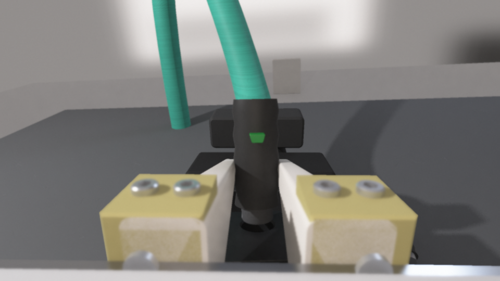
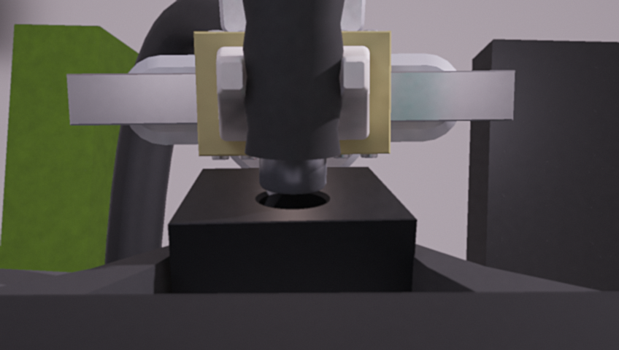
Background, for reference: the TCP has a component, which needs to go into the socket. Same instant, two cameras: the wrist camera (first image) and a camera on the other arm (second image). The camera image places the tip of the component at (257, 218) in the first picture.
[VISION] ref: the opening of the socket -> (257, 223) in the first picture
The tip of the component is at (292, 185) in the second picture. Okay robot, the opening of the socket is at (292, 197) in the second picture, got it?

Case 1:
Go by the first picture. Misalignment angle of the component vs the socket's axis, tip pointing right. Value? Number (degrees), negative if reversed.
0
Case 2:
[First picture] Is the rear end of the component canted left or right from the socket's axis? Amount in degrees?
0°
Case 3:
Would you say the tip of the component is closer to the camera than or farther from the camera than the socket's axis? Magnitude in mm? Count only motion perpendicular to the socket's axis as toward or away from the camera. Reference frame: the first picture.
0.0 mm
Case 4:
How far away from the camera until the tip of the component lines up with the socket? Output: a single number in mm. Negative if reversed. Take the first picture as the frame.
0.0
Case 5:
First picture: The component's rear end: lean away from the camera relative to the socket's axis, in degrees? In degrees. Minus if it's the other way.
0
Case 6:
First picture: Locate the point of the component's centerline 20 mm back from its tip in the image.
(256, 167)
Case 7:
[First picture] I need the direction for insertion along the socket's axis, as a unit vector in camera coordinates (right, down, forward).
[0.02, 0.99, 0.15]
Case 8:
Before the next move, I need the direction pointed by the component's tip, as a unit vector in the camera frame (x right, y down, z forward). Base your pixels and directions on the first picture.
[0.02, 0.99, 0.15]
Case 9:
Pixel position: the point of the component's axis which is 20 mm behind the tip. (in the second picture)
(293, 72)
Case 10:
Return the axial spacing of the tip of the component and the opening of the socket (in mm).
2.4
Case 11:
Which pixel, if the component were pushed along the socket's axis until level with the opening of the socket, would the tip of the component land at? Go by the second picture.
(292, 197)
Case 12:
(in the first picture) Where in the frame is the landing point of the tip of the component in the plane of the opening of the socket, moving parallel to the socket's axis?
(257, 223)
